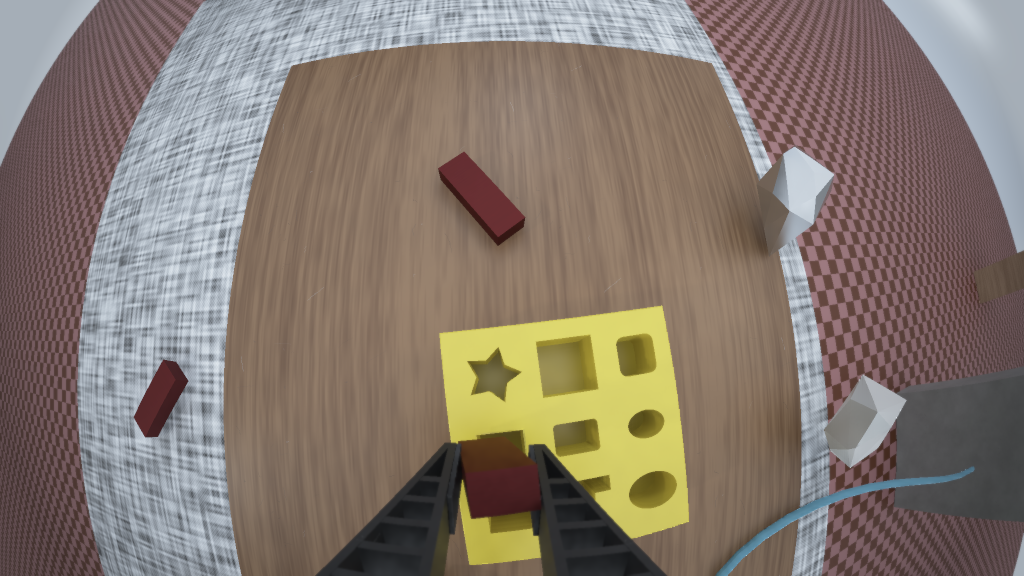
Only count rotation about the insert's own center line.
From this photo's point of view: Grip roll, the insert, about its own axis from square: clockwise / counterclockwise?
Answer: Counterclockwise

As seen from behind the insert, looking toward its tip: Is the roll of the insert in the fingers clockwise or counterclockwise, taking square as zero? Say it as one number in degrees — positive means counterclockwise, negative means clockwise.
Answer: +6.4

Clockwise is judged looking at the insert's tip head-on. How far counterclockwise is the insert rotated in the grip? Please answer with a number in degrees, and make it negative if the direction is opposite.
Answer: -6.4

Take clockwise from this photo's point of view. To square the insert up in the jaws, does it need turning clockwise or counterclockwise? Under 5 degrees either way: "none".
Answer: Clockwise
